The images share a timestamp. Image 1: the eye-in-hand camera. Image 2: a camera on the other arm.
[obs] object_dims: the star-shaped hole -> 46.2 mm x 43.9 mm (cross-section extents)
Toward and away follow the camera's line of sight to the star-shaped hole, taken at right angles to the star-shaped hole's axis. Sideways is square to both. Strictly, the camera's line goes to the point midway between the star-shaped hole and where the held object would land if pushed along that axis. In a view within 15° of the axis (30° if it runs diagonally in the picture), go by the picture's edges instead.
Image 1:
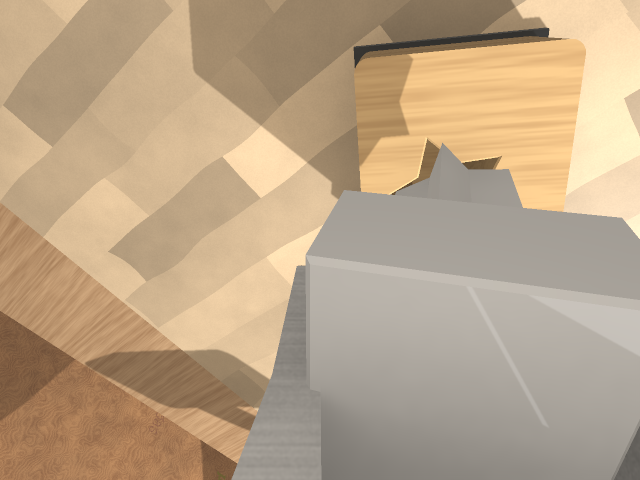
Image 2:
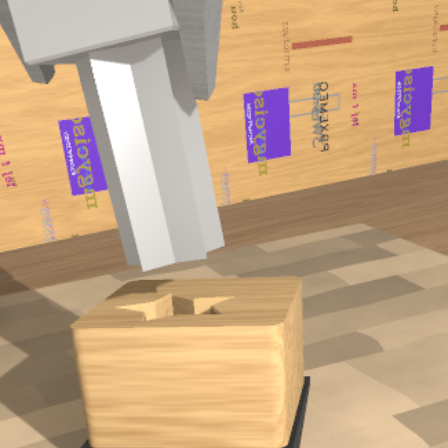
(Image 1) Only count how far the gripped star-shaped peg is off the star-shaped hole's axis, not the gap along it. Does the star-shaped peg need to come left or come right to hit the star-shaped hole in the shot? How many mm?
Left, 2.2 mm

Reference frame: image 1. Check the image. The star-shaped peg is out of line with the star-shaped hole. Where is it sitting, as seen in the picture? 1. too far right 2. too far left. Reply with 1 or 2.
1

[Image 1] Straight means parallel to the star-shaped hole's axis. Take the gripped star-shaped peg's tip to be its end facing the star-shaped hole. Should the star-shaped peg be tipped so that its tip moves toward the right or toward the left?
Its tip should move toward the left.

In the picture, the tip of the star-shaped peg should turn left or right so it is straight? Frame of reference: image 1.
left

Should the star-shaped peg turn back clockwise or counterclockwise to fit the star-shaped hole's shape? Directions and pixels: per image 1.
counterclockwise

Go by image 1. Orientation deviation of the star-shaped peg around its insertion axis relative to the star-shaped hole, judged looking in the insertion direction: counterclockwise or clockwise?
clockwise

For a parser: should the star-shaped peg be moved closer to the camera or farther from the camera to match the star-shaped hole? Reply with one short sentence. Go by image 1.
It should be moved farther from the camera.

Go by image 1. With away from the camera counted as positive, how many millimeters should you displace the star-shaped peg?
4.8 mm

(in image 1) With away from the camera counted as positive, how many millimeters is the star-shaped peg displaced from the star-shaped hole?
-4.8 mm
